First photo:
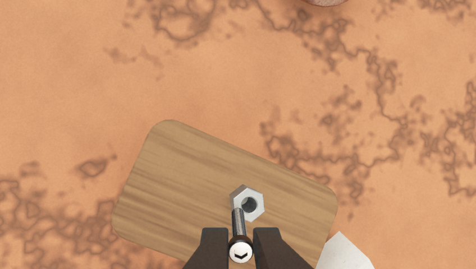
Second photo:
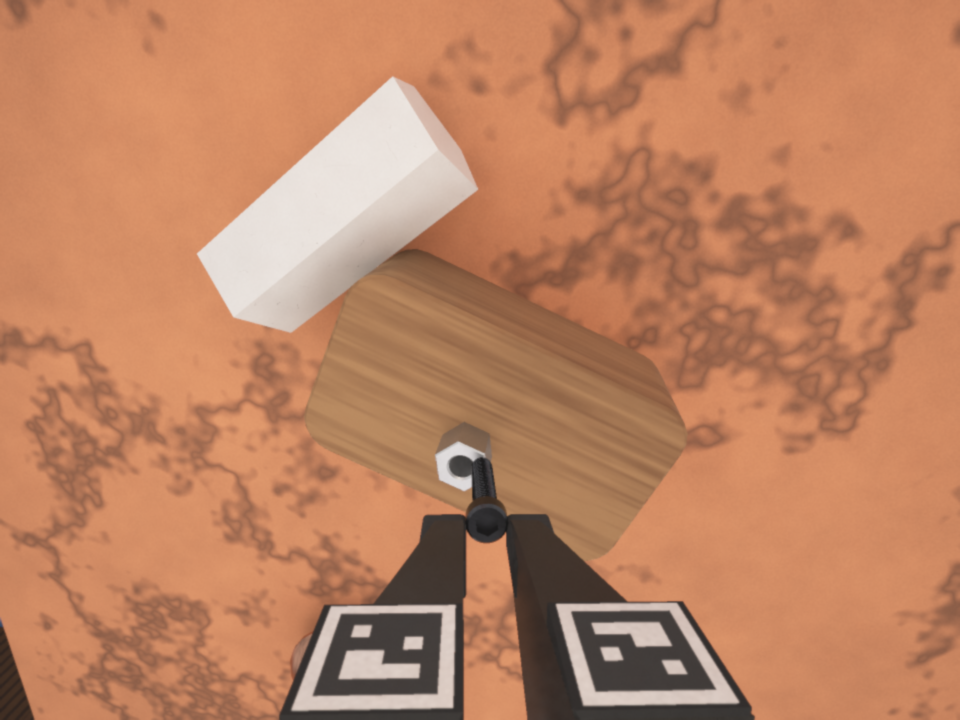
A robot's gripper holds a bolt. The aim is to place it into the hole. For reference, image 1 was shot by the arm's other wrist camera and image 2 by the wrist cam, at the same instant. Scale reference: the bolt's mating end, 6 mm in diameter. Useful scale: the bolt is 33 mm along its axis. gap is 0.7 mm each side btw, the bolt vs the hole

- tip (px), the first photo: (237, 213)
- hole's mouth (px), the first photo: (249, 205)
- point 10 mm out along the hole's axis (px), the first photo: (254, 209)
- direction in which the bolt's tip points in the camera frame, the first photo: [-0.03, -0.18, 0.98]
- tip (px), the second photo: (481, 466)
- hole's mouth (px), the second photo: (461, 467)
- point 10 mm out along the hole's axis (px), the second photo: (455, 488)
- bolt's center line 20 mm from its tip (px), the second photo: (484, 498)
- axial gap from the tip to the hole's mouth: 3 mm
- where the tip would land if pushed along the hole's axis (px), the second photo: (483, 460)
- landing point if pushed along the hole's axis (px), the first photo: (236, 211)

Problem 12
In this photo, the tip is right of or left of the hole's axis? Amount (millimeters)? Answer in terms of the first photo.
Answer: 6 mm left

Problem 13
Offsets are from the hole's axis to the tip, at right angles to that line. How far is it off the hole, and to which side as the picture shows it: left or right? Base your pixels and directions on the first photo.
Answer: 6 mm to the left

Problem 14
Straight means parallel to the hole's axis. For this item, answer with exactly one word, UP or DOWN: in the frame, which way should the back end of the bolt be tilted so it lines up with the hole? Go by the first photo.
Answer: UP

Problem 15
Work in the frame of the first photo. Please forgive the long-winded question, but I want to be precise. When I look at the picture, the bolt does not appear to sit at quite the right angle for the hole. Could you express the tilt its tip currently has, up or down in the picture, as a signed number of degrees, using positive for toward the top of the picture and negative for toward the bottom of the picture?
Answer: +11°

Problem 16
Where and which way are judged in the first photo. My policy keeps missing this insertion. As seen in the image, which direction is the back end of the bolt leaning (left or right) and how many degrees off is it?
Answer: Left, 9 degrees

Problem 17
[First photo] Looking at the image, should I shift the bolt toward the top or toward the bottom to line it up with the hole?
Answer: Shift it toward the top of the image.

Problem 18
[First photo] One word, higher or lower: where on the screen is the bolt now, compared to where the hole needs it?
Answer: lower
